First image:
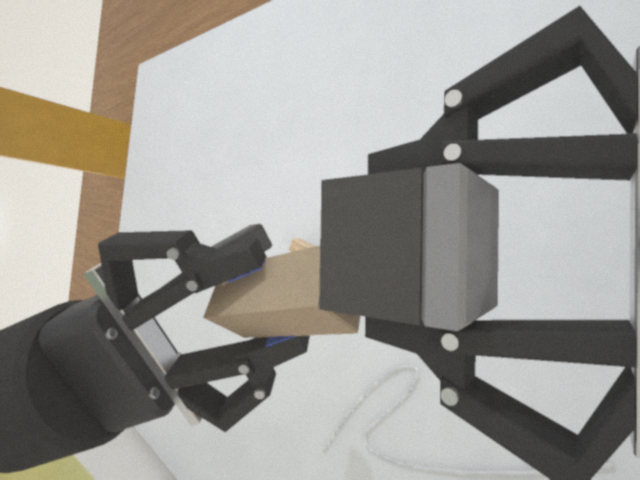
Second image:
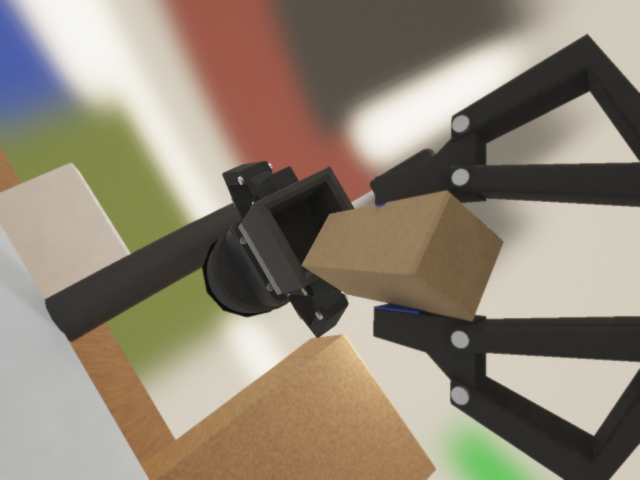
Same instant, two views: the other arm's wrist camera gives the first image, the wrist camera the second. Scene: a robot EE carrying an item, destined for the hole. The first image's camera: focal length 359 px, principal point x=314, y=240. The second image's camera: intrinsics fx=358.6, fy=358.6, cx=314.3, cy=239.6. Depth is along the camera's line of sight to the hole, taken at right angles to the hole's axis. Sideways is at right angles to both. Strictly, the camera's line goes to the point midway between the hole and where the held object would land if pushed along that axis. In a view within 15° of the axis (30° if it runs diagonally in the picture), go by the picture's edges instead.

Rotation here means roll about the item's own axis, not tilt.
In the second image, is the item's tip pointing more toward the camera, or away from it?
Away

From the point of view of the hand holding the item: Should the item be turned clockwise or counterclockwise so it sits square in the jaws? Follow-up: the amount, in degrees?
Counterclockwise, 30°

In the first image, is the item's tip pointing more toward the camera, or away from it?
Toward
